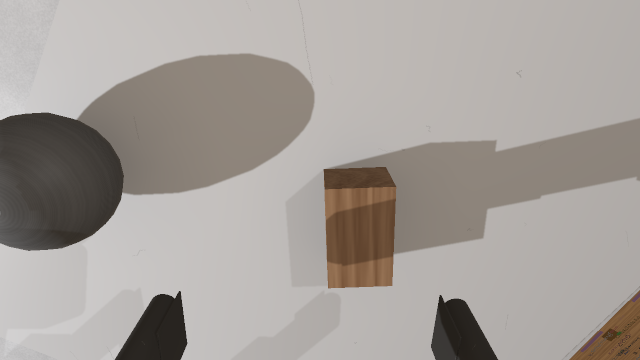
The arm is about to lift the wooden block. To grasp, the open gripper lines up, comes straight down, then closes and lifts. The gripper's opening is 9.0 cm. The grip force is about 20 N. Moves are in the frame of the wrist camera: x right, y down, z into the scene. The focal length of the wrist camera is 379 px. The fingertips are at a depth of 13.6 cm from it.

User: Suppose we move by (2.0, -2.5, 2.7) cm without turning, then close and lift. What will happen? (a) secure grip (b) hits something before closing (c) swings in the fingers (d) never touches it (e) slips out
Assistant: a

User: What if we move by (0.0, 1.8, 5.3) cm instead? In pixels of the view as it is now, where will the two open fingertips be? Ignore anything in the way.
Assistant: (222, 315) and (402, 317)

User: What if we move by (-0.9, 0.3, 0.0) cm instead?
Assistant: (158, 327) and (409, 330)

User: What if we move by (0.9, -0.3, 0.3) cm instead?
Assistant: (212, 306) and (457, 310)

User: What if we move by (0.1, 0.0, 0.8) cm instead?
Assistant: (194, 310) and (430, 313)
